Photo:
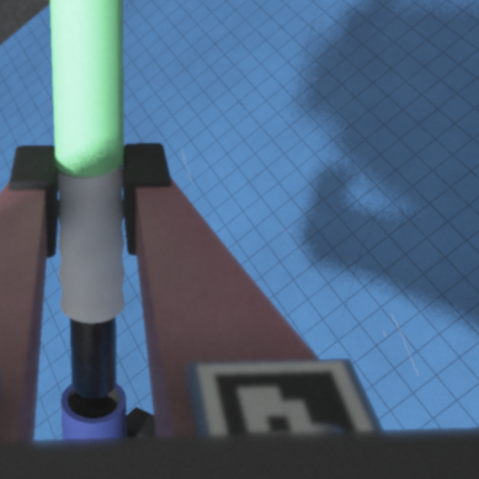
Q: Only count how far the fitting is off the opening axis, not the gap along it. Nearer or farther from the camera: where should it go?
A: farther
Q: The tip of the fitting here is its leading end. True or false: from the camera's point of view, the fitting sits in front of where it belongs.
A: True
